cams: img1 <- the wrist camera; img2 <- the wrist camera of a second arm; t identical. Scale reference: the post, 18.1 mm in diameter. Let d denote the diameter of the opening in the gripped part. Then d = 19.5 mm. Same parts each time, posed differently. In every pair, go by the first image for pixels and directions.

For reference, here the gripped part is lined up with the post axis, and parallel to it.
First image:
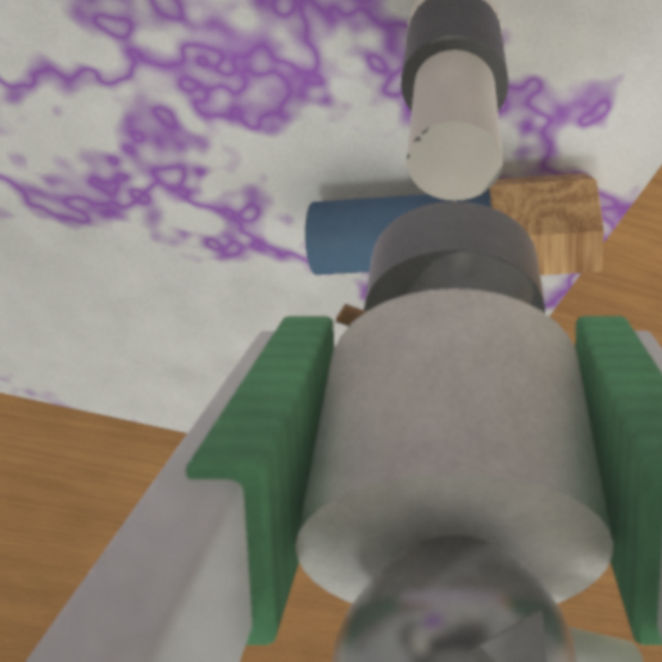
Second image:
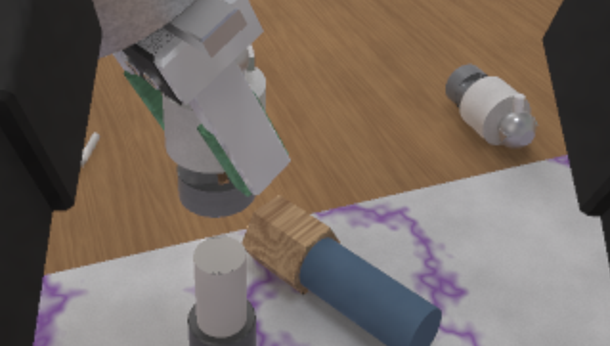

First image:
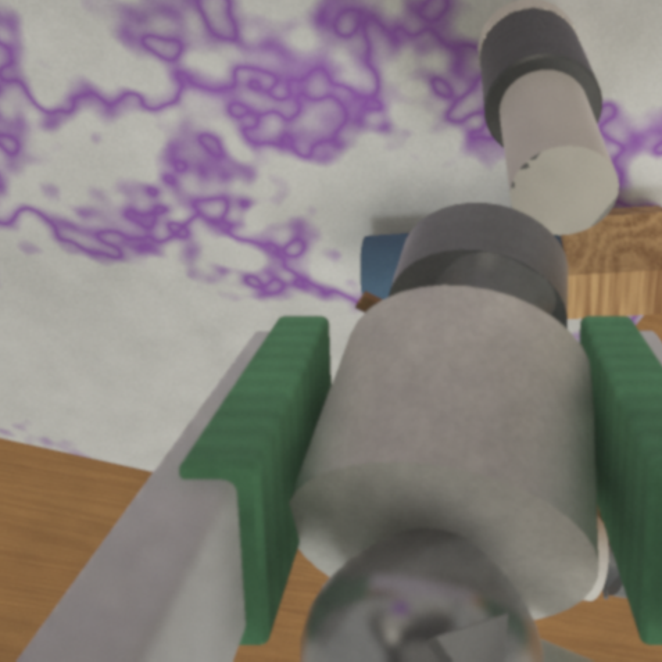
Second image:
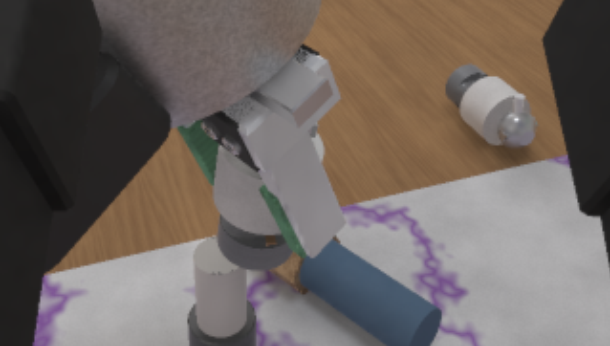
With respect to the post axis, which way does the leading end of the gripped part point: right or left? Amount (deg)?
right, 9°

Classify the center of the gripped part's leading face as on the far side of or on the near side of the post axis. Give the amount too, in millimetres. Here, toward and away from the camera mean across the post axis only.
far side, 2.0 mm

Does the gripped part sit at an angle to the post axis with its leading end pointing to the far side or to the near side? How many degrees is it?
0°
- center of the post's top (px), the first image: (564, 192)
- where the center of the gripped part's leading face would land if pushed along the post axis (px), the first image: (481, 214)
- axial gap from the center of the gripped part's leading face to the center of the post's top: 13.6 mm

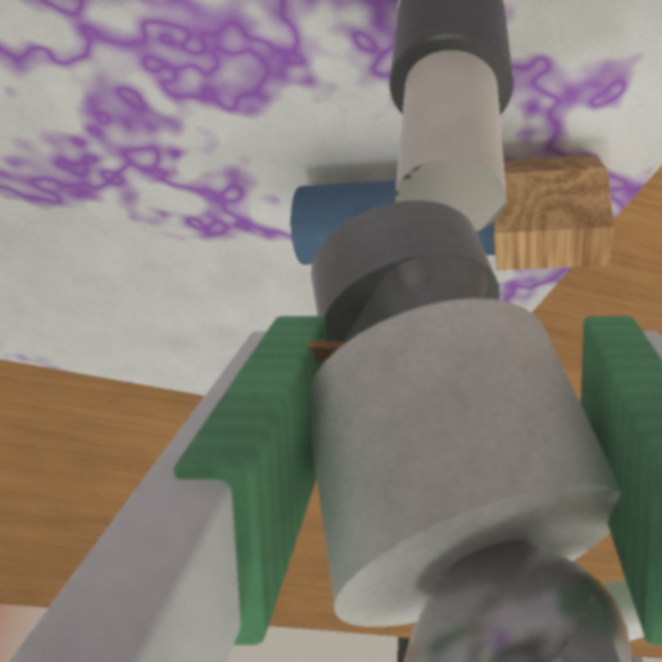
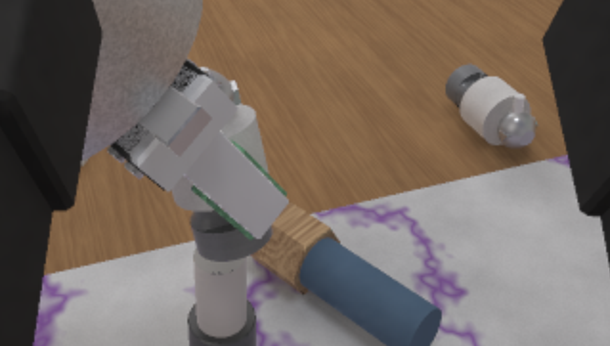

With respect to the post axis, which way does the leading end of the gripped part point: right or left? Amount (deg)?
left, 17°

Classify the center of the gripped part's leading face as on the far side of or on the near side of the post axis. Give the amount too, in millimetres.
far side, 1.0 mm

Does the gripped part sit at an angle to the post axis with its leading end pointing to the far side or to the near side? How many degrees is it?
far side, 2°
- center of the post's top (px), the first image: (450, 199)
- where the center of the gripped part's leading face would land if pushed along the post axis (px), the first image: (401, 201)
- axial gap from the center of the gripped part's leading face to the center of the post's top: 12.3 mm

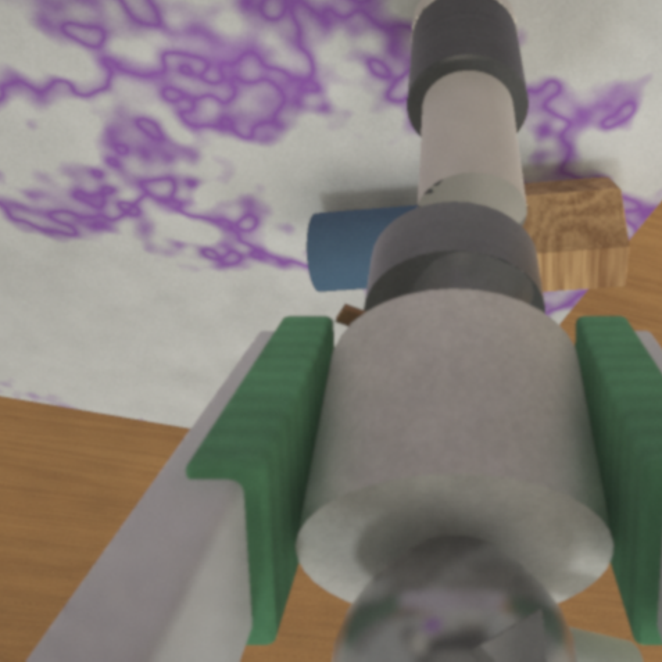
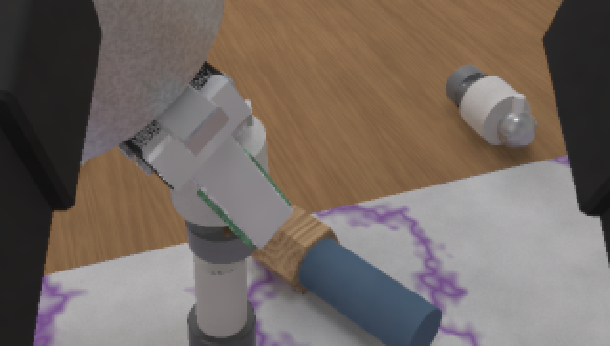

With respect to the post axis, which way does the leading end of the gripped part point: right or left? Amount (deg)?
0°

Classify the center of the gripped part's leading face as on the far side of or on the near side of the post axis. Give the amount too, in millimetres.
far side, 0.7 mm

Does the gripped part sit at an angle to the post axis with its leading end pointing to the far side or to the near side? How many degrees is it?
far side, 5°
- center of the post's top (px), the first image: (471, 213)
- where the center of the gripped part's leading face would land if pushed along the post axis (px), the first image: (454, 217)
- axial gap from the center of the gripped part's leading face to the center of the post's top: 10.4 mm

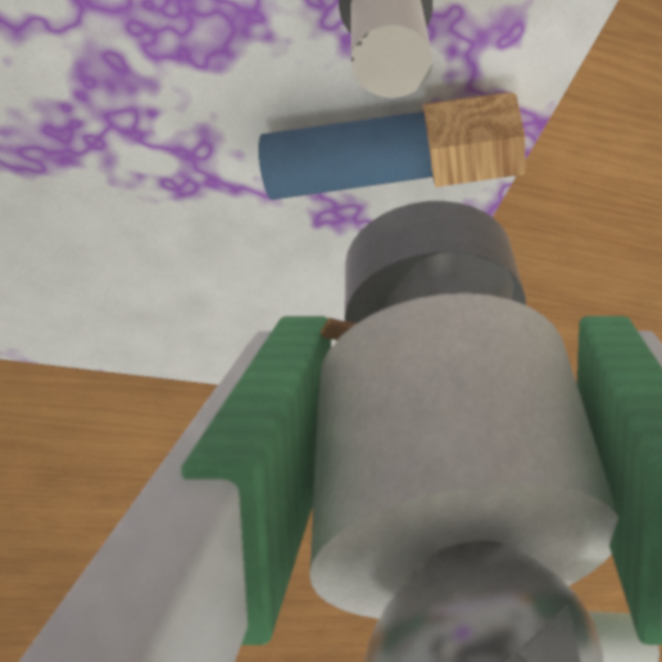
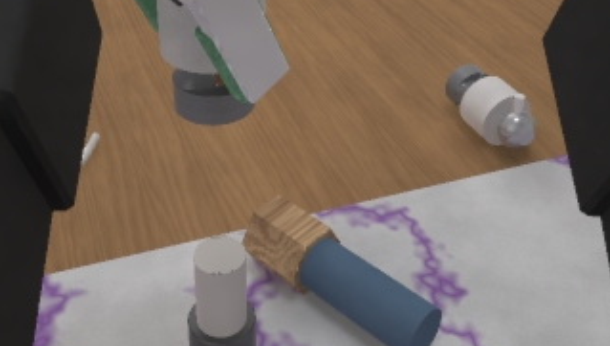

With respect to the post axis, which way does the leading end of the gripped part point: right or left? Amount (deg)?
0°

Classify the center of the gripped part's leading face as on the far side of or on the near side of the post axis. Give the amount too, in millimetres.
far side, 2.0 mm

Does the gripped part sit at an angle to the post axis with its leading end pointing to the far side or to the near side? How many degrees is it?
0°
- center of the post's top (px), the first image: (392, 62)
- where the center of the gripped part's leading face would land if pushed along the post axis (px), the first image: (403, 69)
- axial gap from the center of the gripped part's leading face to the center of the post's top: 60.0 mm

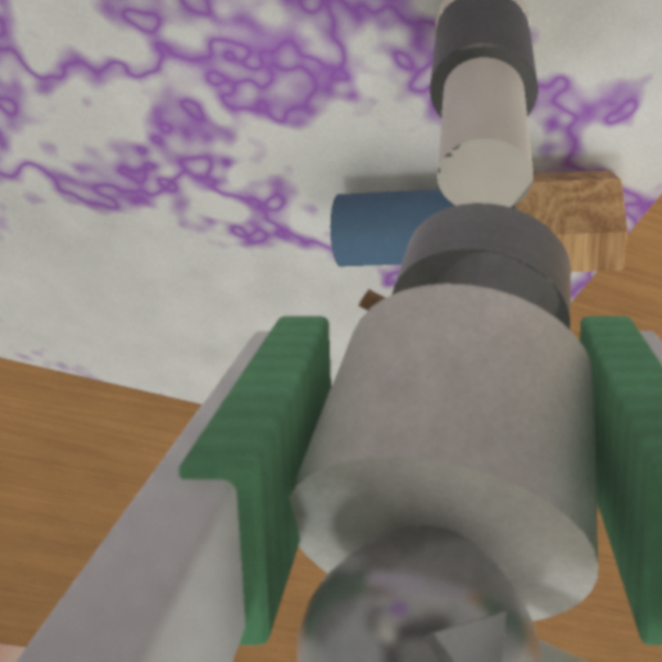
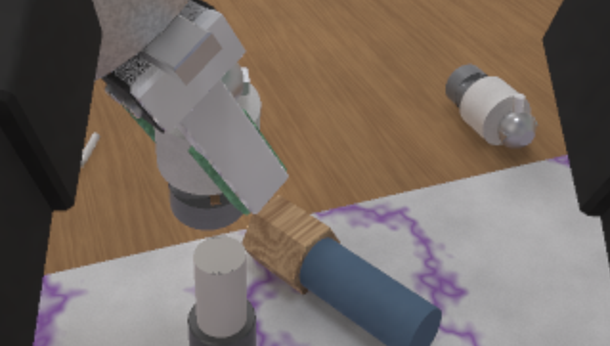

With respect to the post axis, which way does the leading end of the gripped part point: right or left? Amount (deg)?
right, 8°

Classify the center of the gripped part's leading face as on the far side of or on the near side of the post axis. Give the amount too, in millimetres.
near side, 3.5 mm

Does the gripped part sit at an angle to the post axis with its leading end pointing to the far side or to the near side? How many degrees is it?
far side, 5°
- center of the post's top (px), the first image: (485, 177)
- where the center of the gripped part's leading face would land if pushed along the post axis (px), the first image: (485, 162)
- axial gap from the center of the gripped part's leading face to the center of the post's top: 26.1 mm
